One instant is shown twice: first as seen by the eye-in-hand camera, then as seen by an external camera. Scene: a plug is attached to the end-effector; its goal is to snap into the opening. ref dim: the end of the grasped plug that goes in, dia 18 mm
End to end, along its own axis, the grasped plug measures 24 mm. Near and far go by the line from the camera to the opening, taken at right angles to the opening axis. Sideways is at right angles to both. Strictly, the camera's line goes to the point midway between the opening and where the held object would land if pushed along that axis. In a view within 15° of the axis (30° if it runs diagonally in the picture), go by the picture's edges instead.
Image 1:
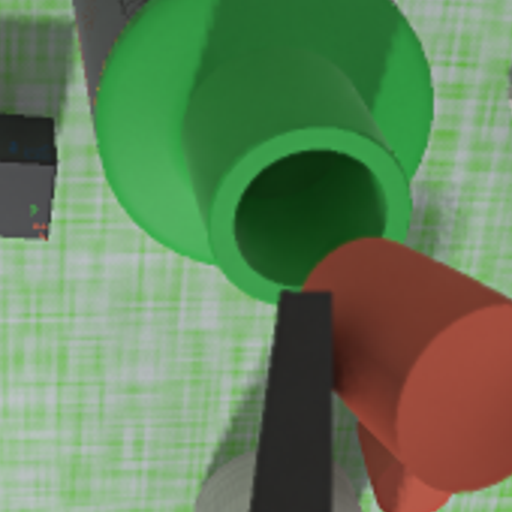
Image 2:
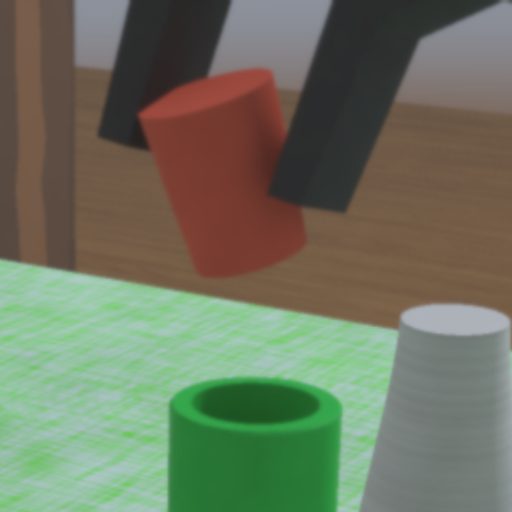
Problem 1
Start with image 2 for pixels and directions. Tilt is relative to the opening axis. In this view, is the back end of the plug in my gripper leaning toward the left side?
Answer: Yes
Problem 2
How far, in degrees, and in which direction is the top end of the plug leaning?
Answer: 17.0° to the left
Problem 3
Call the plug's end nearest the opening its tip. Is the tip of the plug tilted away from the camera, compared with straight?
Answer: Yes
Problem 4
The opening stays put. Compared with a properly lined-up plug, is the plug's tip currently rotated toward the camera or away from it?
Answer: The tip is rotated 2.3° away from the camera.
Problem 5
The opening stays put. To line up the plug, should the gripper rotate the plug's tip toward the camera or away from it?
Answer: Rotate the tip 2.3° toward the camera.
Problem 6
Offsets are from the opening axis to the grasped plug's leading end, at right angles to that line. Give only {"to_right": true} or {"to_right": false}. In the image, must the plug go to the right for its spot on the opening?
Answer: {"to_right": true}
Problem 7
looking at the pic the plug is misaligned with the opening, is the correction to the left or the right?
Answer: to the right
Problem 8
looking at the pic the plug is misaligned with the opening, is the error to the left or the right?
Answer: to the left
